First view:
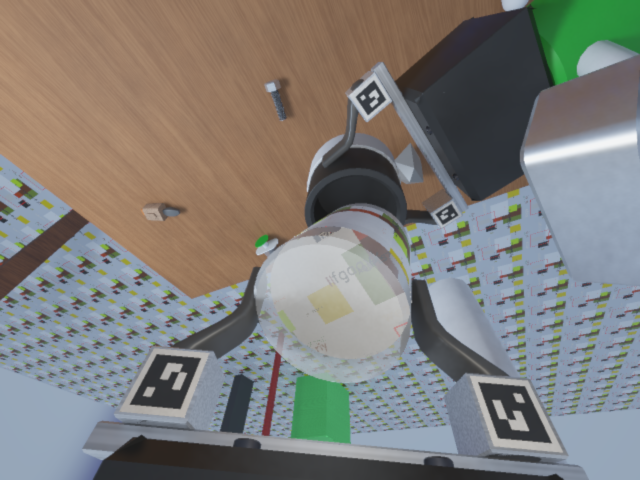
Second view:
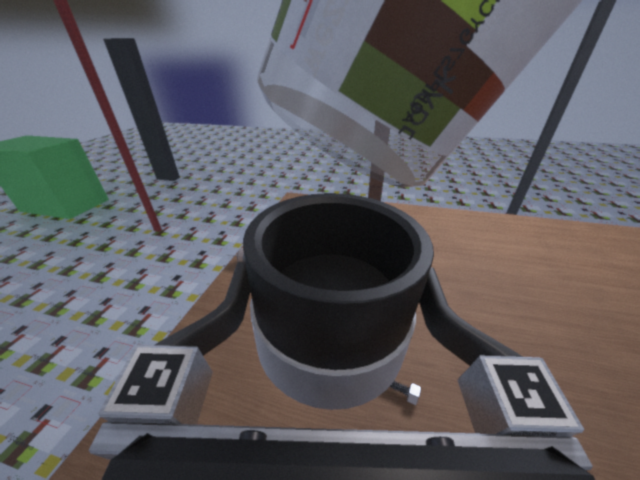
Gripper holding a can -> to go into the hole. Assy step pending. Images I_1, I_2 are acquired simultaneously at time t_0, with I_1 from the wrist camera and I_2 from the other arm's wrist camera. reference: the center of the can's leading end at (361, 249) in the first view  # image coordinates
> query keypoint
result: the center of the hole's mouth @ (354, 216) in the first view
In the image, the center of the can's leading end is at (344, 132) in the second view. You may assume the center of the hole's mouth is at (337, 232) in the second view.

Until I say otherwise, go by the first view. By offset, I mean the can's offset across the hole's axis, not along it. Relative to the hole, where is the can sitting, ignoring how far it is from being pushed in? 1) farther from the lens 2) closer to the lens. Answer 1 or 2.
2
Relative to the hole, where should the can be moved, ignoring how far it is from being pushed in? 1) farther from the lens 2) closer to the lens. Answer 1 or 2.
1
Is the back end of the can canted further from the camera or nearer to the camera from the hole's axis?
Nearer
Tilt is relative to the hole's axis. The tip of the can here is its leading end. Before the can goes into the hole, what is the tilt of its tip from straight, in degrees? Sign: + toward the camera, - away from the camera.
-24.7°
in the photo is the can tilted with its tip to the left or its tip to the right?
right
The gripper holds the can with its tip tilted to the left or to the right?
The tip is tilted to the right.
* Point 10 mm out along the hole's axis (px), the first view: (355, 225)
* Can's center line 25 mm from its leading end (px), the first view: (351, 266)
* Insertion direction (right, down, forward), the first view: [0.07, -0.64, 0.77]
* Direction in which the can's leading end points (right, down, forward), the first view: [0.31, -0.27, 0.91]
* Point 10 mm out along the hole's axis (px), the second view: (339, 206)
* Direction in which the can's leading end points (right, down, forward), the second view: [-0.47, 0.69, 0.55]
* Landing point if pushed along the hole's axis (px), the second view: (337, 236)
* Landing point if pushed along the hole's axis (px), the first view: (358, 214)
